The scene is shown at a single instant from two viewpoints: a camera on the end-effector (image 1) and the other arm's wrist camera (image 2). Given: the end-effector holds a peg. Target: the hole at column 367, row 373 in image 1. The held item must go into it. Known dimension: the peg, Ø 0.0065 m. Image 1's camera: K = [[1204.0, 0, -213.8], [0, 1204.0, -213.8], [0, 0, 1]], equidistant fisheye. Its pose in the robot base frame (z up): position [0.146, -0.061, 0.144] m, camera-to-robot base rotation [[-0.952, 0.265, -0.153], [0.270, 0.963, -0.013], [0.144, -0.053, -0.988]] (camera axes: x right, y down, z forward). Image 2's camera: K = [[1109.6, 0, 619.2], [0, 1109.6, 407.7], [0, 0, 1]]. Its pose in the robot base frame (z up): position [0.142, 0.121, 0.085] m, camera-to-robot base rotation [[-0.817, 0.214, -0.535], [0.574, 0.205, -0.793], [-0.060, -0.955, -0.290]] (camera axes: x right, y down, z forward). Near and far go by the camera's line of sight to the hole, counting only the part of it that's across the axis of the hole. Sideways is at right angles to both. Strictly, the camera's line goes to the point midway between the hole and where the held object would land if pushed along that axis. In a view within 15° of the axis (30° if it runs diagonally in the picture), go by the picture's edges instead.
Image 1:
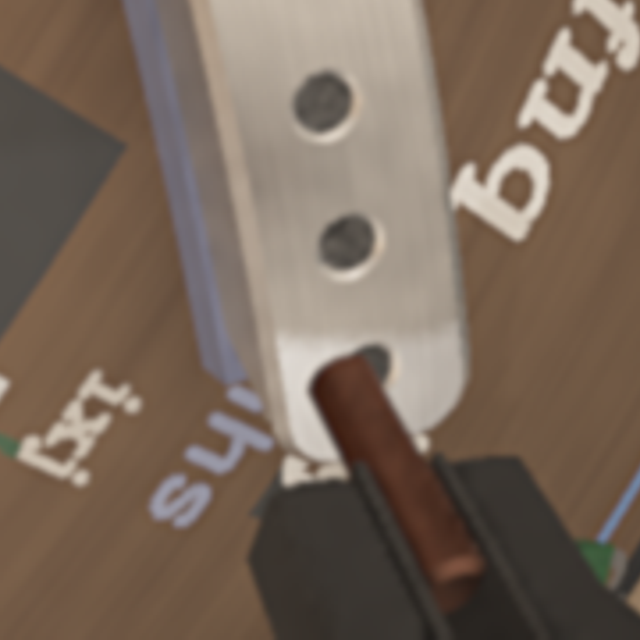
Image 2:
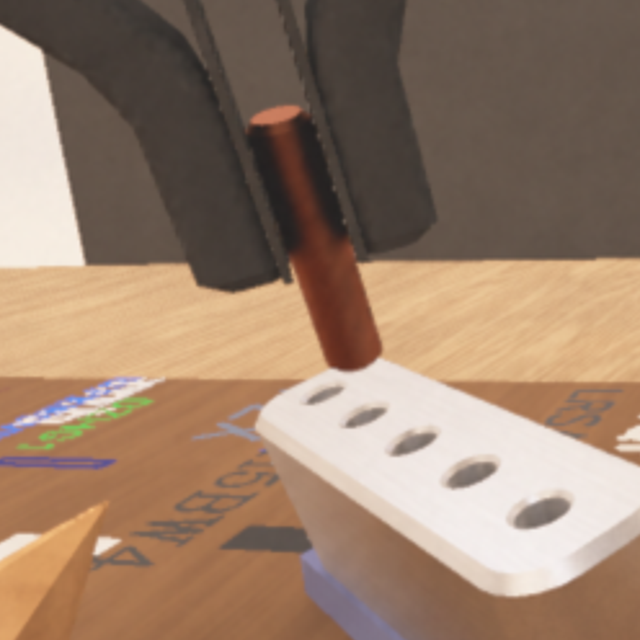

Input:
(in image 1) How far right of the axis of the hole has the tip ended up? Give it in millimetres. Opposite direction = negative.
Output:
-2.8

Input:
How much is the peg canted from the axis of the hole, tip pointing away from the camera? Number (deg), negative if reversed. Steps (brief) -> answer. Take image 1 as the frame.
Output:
If it were straight, the peg would be seen about 35° from end-on
It's seen about 46° from end-on
Its tail end leans 46 - 35 = 11° farther from the camera, so its tip points closer to the camera
Final answer: -11

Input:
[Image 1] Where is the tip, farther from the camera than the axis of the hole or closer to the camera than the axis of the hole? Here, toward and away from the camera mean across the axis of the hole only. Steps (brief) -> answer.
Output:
Image 1: tip at (336, 375), hole at (367, 373)
Image 2: tip at (356, 361), hole at (540, 508)
Let g be the gap along the axis, d the offset away from image 1's camera, and s the offset to the right in image 1
s ≈ -2.8 mm
In image 1 it looks -1.7 mm out along the axis: 0.58 g + 0.81 d + 0.01 s = -1.7
In image 2 it looks 22.9 mm out along the axis: 0.88 g - 0.35 d + 0.33 s = 22.9
Solving: g = 20.4 mm, d = -16.7 mm
Final answer: closer
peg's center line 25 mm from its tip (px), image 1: (435, 561)
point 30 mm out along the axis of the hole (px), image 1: (463, 516)
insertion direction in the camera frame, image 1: [0.12, -0.02, 0.99]
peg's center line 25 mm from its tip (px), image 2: (287, 150)
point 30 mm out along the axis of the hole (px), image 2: (448, 265)
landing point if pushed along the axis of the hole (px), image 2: (421, 510)
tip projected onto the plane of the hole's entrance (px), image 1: (281, 287)

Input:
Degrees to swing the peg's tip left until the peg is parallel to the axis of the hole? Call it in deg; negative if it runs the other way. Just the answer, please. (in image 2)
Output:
-5
